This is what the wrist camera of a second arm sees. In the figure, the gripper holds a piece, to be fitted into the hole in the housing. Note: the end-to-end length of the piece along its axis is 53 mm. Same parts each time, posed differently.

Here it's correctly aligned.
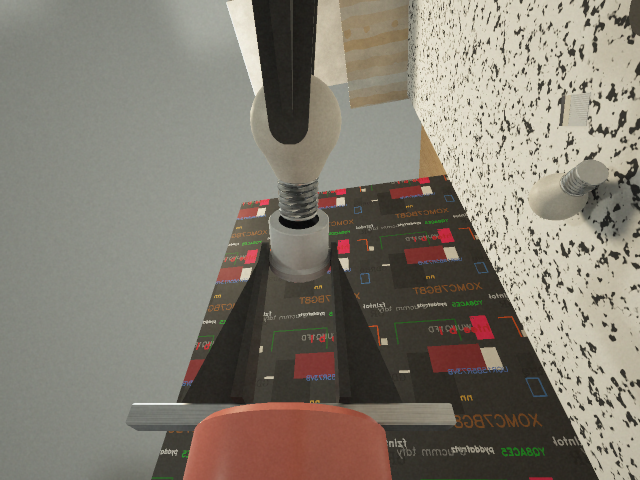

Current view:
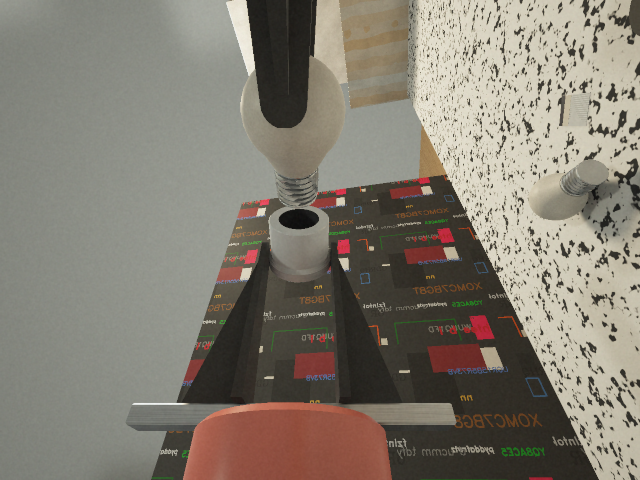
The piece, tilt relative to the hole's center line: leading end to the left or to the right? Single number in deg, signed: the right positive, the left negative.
1
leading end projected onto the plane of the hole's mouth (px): (298, 218)
